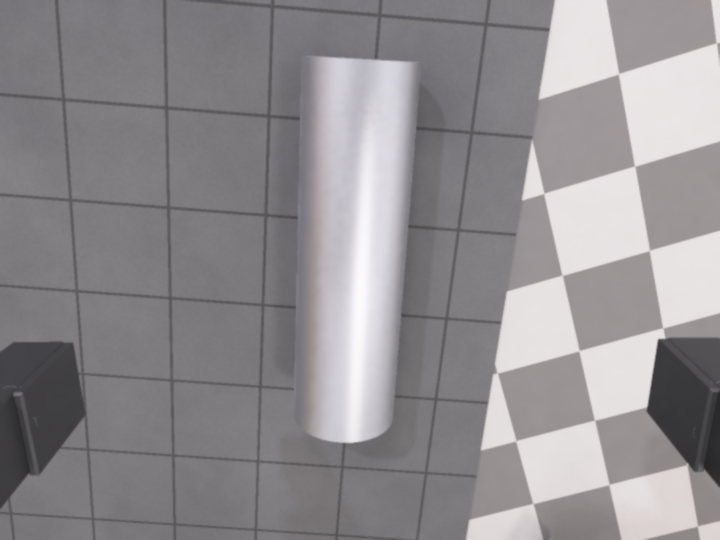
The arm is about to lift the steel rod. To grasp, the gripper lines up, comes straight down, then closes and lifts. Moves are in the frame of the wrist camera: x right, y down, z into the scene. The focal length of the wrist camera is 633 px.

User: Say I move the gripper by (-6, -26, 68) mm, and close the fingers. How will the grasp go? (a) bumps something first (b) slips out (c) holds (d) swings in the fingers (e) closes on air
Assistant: c
